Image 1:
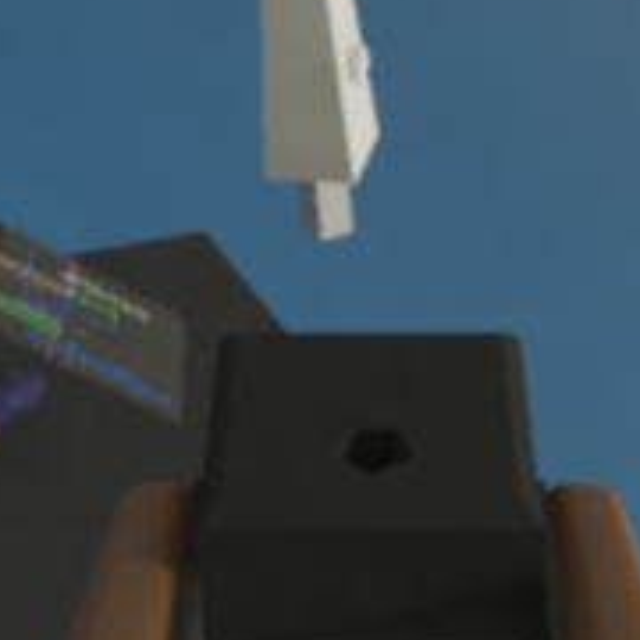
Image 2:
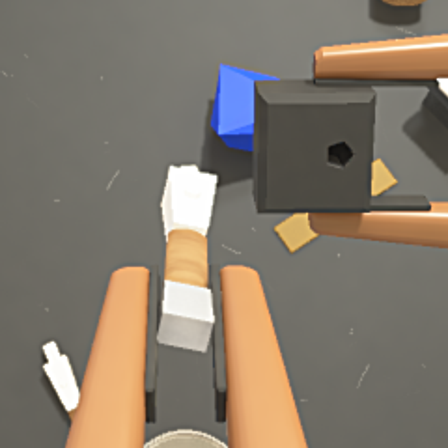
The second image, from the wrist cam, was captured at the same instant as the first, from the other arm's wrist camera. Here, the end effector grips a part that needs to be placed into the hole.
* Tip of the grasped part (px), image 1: (329, 226)
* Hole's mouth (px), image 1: (373, 447)
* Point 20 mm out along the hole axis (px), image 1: (373, 253)
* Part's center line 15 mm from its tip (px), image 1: (316, 97)
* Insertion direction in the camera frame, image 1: [0.00, 0.86, 0.52]
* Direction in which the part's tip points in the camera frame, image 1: [0.08, 0.86, 0.50]
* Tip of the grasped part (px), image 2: (189, 175)
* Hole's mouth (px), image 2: (339, 155)
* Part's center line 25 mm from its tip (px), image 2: (187, 224)
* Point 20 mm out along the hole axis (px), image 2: (356, 184)
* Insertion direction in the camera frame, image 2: [-0.01, -0.25, 0.97]
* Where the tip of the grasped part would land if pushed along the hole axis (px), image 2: (189, 175)
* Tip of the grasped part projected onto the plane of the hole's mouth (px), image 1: (329, 229)
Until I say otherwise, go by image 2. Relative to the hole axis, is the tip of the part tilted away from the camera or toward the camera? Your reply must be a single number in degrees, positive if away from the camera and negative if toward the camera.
-4
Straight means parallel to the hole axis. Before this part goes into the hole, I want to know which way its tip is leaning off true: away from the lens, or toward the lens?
Toward the lens
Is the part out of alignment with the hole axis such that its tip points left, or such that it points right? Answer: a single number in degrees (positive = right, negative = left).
+2
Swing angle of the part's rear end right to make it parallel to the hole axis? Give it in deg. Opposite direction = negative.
+2
